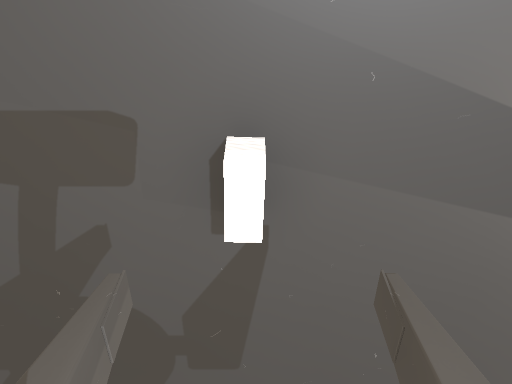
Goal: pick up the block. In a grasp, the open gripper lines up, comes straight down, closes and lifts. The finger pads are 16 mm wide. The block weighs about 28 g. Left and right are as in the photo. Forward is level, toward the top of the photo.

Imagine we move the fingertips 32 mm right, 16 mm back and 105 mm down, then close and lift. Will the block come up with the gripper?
No.
